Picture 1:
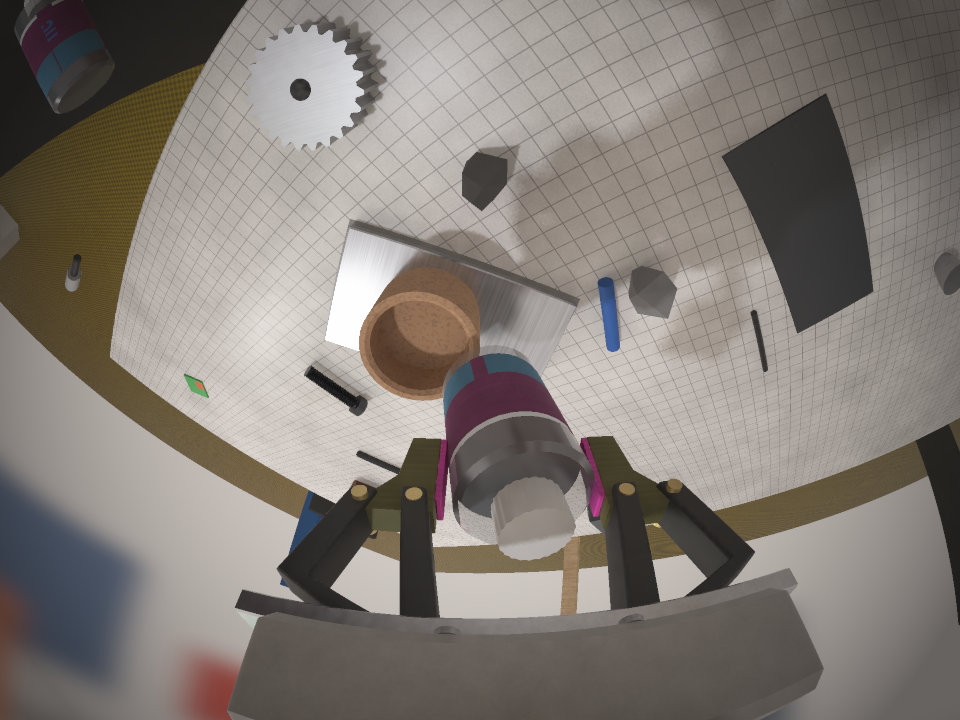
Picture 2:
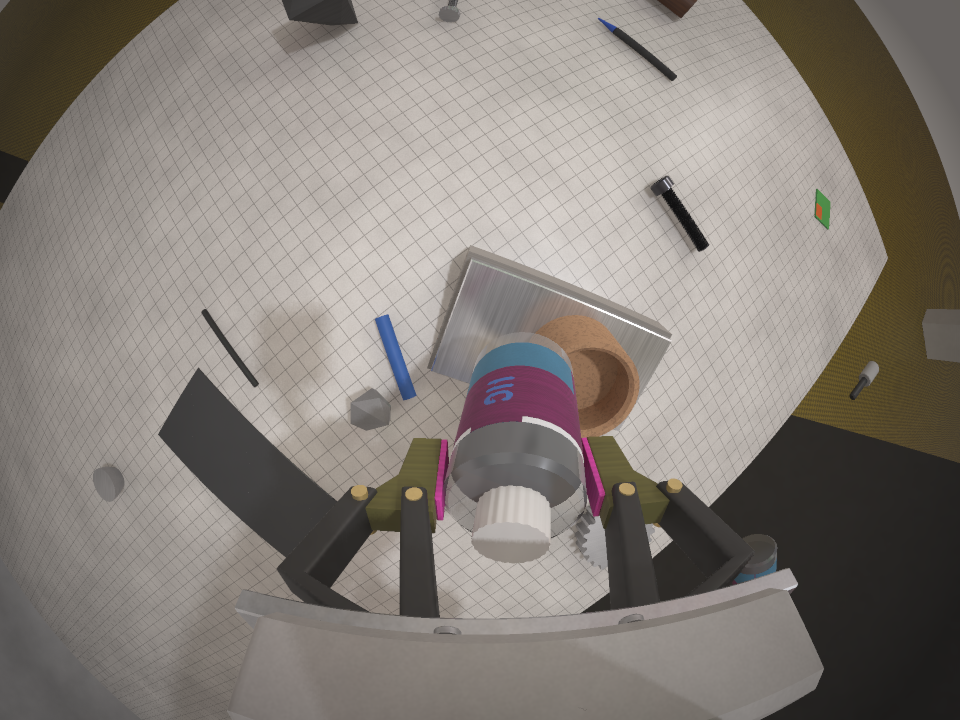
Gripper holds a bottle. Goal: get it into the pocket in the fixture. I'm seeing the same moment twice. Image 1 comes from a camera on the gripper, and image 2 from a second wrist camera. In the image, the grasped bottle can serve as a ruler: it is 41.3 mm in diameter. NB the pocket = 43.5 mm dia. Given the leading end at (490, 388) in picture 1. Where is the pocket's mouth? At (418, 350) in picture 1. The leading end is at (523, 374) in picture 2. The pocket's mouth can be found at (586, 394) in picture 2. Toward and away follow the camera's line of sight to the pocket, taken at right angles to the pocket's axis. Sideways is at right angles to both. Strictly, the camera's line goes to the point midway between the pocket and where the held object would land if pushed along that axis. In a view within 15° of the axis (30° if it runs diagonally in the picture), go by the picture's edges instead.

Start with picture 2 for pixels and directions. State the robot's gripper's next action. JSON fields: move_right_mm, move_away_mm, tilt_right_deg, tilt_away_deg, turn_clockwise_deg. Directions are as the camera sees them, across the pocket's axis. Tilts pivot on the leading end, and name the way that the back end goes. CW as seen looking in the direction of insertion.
{"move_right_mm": 23.4, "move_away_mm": 25.1, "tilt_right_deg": 8, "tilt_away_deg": -3, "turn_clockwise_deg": 0}

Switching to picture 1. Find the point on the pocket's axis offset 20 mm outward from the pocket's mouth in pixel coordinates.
(411, 374)

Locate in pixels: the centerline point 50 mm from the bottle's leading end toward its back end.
(513, 461)

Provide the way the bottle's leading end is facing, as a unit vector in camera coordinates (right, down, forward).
[-0.12, -0.40, 0.91]

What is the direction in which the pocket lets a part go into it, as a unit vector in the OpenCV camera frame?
[0.00, -0.49, 0.87]

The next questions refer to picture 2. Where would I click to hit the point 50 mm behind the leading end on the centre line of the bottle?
(517, 459)

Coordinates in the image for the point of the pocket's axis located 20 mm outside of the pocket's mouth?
(597, 418)

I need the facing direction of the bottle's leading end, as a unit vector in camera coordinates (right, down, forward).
[0.12, -0.51, 0.85]

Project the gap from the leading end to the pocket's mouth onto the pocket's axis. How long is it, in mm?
7 mm

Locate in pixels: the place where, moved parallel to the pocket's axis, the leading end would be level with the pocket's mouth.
(521, 366)

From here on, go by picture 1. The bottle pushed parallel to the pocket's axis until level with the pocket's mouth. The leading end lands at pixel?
(490, 379)
